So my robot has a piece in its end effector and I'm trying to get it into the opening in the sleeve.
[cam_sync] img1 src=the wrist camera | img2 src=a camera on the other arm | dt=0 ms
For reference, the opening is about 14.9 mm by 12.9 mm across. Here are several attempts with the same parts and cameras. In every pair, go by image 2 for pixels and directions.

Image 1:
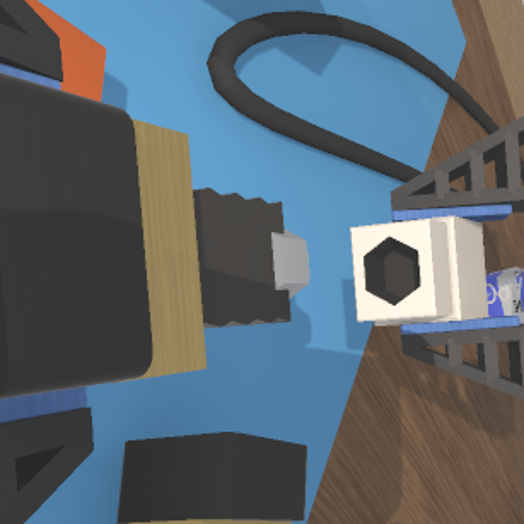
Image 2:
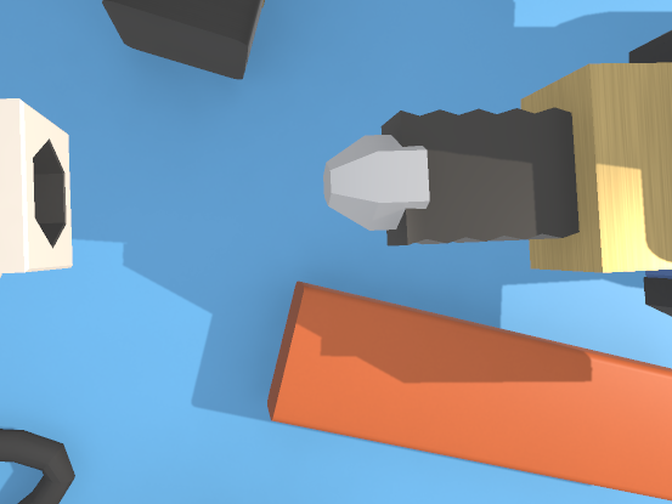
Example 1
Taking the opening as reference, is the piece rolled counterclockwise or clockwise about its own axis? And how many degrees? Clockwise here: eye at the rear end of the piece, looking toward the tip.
0 degrees
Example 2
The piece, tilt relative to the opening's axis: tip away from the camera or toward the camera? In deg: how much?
0 degrees
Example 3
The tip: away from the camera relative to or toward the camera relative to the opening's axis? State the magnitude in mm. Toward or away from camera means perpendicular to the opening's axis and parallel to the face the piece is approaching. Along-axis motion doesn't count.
0 mm
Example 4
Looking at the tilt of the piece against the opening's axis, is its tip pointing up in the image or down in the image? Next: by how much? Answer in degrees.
0 degrees
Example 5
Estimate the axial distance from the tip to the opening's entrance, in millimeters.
39 mm

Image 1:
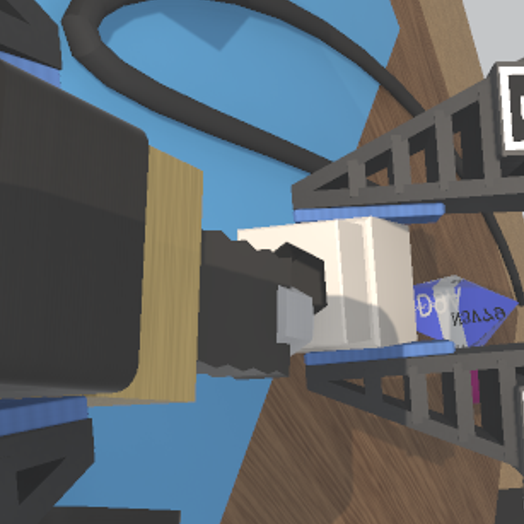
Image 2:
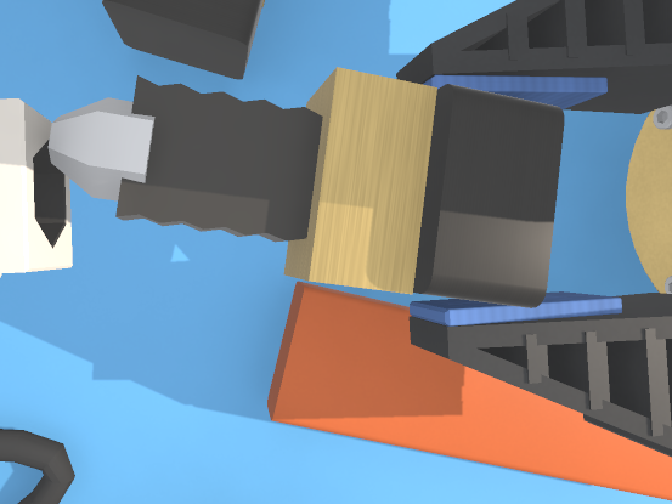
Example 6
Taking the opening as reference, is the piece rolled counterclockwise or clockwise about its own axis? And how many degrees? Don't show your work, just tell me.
0 degrees
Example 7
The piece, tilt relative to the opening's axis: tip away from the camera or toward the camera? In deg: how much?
Toward, 3 degrees
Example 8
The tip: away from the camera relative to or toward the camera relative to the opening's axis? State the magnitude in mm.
Toward, 1 mm
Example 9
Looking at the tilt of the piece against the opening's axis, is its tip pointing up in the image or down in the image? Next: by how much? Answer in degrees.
Up, 11 degrees
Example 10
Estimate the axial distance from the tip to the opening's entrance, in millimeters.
1 mm

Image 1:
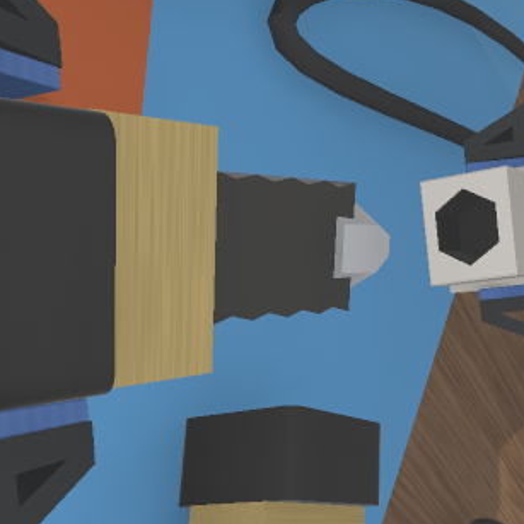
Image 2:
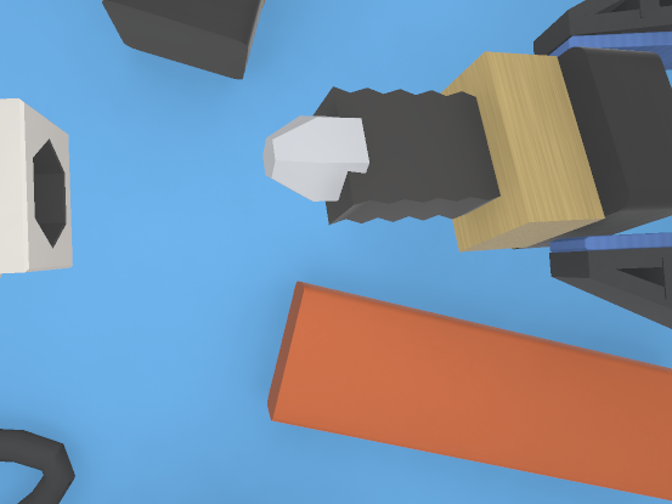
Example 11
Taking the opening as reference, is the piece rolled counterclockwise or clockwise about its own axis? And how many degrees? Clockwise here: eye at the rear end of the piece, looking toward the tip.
Clockwise, 14 degrees
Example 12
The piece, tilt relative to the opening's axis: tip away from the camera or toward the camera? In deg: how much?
Toward, 12 degrees
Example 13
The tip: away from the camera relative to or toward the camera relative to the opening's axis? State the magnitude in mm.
Away, 2 mm
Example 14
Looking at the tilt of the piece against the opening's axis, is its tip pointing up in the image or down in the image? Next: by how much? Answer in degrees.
Up, 1 degree
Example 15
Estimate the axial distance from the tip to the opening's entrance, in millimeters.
31 mm

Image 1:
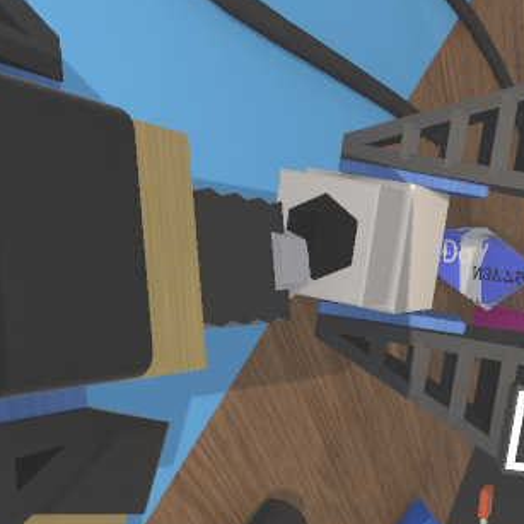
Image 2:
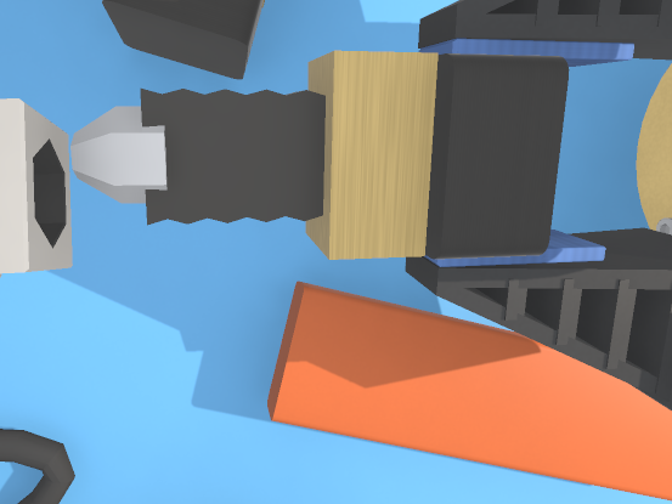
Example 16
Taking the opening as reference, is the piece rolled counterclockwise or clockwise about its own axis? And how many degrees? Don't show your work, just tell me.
Counterclockwise, 15 degrees
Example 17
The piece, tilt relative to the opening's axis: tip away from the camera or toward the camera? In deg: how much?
Toward, 3 degrees
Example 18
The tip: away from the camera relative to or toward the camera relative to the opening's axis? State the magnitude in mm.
Away, 3 mm
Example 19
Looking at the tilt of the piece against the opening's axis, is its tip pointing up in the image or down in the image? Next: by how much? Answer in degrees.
Up, 1 degree
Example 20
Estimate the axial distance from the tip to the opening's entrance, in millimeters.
3 mm
